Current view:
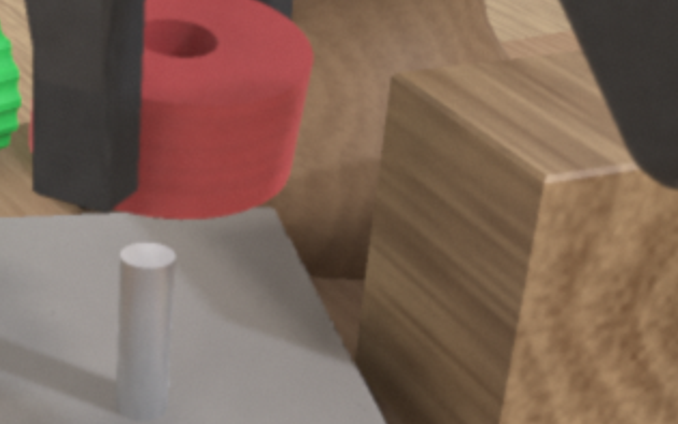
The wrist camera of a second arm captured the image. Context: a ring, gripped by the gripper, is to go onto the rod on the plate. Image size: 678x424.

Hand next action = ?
Swing the ring's rear end 5° to the left and 6° further from the camera, pivoting on its bottom. Move the ring 0.52 cm further from the camera. Then slide it straight on.
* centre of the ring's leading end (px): [159, 149]
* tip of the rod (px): [147, 255]
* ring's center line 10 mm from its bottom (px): [169, 85]
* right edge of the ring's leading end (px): [290, 164]
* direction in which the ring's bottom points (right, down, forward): [-0.09, 0.78, 0.62]
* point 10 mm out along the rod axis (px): [150, 193]
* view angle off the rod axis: 63°
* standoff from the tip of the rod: 1.92 cm
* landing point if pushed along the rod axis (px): [153, 271]
